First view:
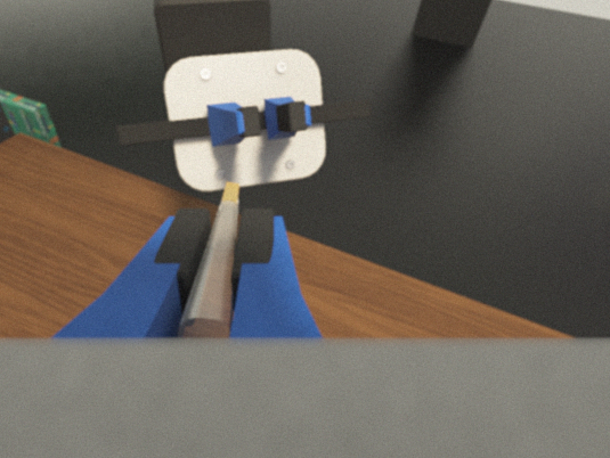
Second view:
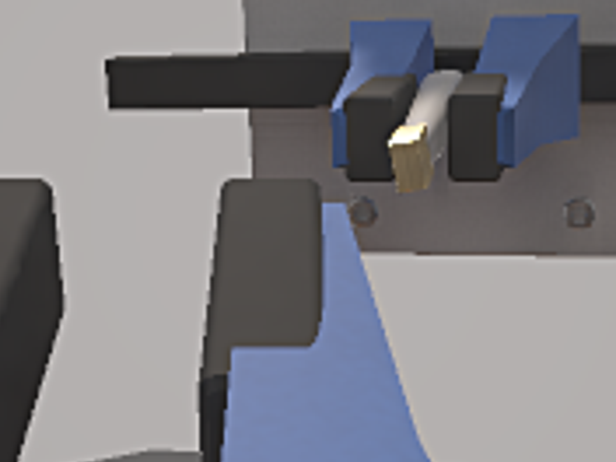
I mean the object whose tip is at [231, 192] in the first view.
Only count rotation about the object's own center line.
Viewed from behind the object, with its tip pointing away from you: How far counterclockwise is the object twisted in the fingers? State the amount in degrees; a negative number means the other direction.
-9

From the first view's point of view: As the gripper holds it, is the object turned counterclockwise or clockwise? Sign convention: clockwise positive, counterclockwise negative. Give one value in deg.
9
